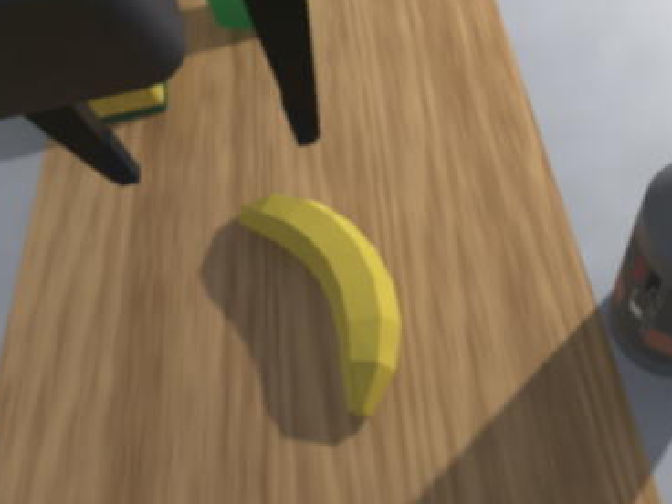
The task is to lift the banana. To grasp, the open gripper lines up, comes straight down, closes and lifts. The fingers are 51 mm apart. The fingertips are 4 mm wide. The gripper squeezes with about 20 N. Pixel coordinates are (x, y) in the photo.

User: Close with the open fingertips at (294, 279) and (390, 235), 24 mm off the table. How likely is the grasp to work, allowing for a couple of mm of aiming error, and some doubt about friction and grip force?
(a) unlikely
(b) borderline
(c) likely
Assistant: b
